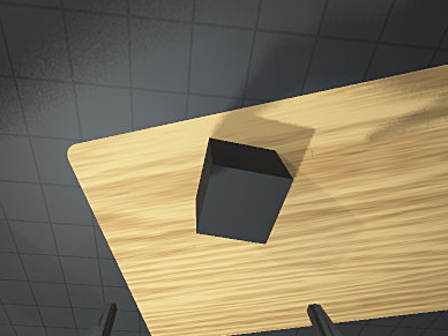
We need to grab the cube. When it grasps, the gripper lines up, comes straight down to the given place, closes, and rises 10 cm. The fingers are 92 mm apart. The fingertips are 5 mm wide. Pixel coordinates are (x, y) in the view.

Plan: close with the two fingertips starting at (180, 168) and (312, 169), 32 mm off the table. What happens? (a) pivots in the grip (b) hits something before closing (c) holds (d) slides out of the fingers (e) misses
c
